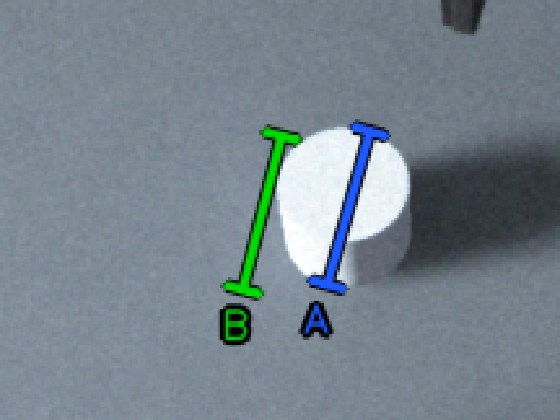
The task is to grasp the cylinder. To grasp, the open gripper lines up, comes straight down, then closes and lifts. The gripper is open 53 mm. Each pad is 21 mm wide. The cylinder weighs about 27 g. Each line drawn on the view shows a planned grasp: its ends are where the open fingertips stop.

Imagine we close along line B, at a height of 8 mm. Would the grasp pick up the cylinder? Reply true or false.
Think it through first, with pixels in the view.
Open fingertips: (242, 289) and (281, 136)
Way in: clear.
The fingers overlap it by 19 mm from their tips.
They only catch its edge, so the first finger pushes it aside.
Answer: false
